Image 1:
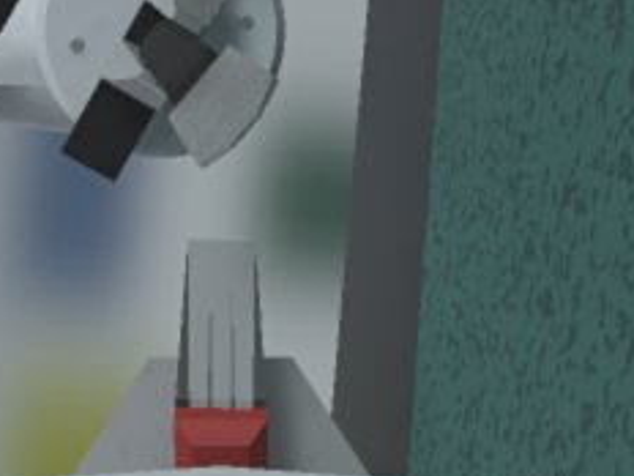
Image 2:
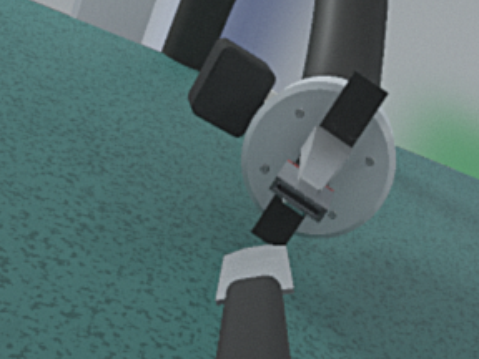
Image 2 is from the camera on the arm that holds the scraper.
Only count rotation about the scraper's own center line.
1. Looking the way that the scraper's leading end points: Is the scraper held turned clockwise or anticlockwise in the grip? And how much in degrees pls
11° anticlockwise
